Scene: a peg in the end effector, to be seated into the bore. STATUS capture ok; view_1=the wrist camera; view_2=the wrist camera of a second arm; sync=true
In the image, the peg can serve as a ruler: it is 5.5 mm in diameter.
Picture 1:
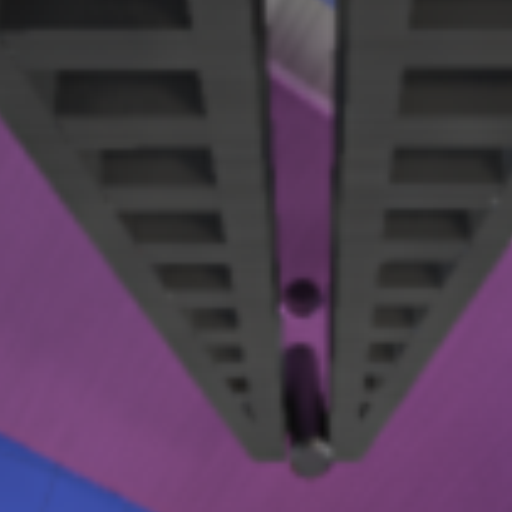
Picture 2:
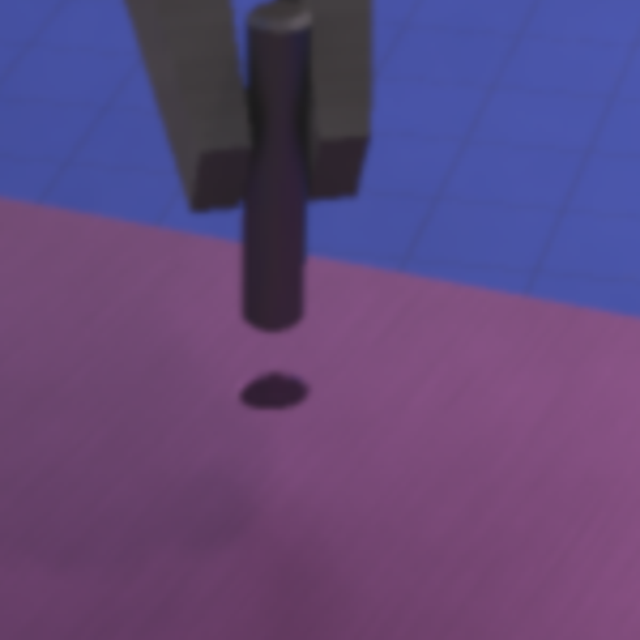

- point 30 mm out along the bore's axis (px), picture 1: (301, 400)
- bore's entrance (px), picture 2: (273, 390)

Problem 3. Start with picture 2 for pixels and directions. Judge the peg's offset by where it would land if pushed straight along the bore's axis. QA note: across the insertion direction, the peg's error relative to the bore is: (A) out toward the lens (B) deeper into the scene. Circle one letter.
A

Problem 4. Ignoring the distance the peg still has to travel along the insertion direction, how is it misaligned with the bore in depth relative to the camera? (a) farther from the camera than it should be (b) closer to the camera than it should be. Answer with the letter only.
b
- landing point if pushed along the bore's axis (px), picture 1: (299, 329)
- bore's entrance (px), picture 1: (301, 300)
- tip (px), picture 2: (272, 321)

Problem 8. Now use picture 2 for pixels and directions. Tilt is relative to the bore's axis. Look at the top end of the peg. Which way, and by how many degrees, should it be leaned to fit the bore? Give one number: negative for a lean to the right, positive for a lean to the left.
+3°
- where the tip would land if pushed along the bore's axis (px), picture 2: (276, 417)
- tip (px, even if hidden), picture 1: (299, 358)
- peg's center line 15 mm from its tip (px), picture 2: (275, 161)
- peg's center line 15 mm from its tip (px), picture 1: (305, 409)
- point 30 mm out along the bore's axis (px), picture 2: (261, 81)
